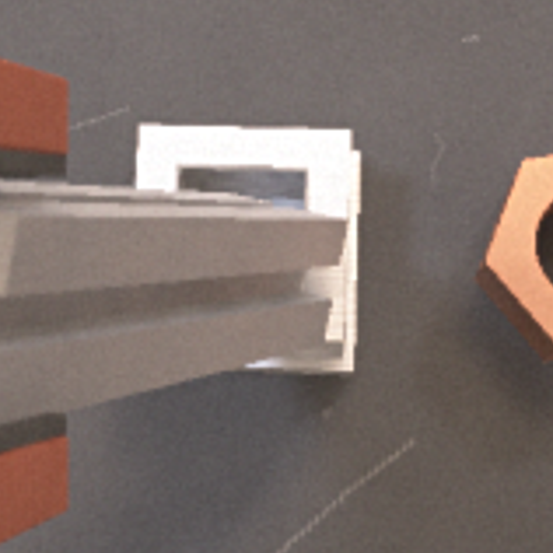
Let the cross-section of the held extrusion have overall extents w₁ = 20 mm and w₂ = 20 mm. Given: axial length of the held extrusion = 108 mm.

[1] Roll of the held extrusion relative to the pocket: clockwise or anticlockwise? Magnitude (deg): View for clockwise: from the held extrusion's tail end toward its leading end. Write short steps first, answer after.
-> Across its leading end, its midline runs from (263, 330) to (288, 206)
Matched to the pocket, that would run from (276, 332) to (276, 204)
So it's rolled about 12° clockwise
Answer: 12° clockwise
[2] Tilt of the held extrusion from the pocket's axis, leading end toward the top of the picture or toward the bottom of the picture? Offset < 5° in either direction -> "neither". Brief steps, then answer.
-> Leading end at (276, 268)
50 mm back along its center line: (152, 278)
If it were straight, that would be at (270, 191)
The difference has a component of 77.9 px toward the bottom of the picture
At about 7.75 px/mm, that's 77.9 / 7.75 = 10.1 mm
Its tail end leans asin(10.1 / 50) = 12° that way, so its leading end points toward the top of the picture
Answer: Up
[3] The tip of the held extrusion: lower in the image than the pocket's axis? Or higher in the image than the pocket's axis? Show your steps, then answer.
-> Leading end at (276, 268), pocket at (239, 230)
Gap along the axis ≈ 6.8 mm
Pushed straight in, it lands at (276, 276)
Its miss has a component of 47.2 px toward the bottom of the picture
Scale that way ≈ 6.04 px/mm
Offset = 47.2 / 6.04 = 7.8 mm
Answer: Lower
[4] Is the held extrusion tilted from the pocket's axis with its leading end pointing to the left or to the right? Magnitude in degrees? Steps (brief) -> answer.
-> Leading end at (276, 268)
50 mm back along its center line: (152, 278)
If it were straight, that would be at (270, 191)
The difference has a component of 120.8 px to the left
At about 7.95 px/mm, that's 120.8 / 7.95 = 15.2 mm
Its tail end leans asin(15.2 / 50) = 18° that way, so its leading end points to the right
Answer: 18° right
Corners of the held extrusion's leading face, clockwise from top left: (229, 193), (349, 219), (323, 345), (205, 315)
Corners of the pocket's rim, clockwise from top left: (179, 166), (305, 170), (301, 295), (172, 290)
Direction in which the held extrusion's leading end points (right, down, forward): [0.42, 0.00, 0.91]
